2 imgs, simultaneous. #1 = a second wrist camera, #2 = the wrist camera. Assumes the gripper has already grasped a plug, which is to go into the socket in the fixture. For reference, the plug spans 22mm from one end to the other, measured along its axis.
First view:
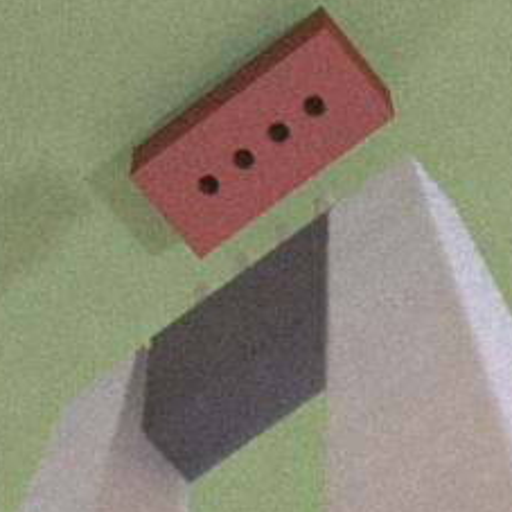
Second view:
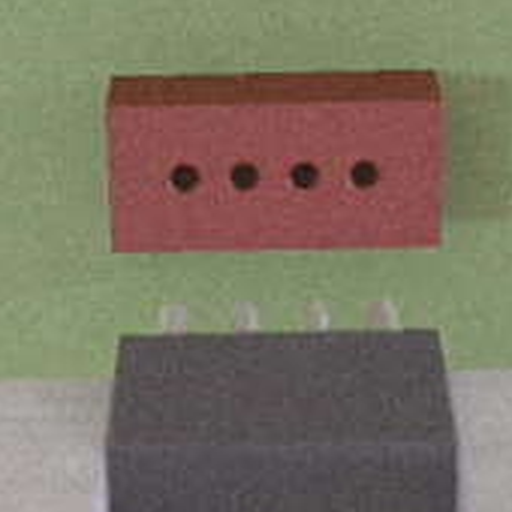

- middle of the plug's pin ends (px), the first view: (262, 247)
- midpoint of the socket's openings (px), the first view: (261, 146)
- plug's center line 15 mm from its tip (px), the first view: (265, 339)
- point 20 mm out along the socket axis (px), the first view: (264, 240)
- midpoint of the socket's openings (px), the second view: (274, 177)
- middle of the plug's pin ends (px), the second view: (277, 312)
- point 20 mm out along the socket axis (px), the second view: (276, 298)
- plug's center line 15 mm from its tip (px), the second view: (280, 430)
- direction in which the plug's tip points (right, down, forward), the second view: [0.03, -0.35, 0.94]
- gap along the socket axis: 22 mm
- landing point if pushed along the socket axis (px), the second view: (275, 180)
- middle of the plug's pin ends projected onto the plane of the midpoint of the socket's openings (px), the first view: (259, 145)
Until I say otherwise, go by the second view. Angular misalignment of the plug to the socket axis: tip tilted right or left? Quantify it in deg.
0°
